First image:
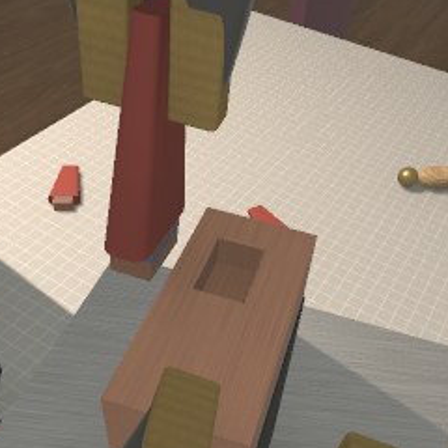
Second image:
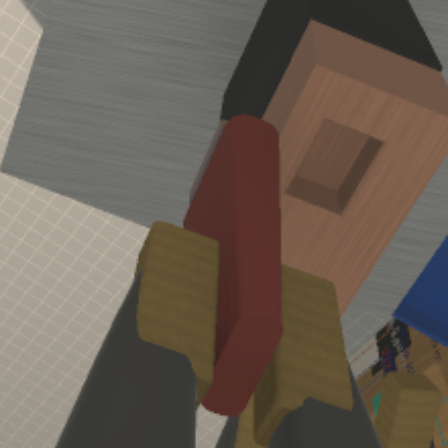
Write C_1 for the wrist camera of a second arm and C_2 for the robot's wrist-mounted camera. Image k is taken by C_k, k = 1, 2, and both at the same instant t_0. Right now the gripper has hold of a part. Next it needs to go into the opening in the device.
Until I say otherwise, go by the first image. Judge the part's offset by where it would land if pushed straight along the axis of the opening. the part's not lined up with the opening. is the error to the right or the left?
to the left

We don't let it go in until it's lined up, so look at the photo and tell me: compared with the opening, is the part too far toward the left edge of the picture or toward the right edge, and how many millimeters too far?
Toward the left edge, 17.9 mm

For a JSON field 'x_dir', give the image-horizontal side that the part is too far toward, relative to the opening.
left

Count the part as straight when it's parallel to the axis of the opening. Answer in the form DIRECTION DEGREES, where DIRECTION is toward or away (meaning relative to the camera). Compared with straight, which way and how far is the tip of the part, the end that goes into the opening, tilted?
toward 7

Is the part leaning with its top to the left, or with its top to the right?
Top to the right

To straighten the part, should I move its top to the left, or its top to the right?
Top to the left

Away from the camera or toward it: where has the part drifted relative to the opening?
Away from it

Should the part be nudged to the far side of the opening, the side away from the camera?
No
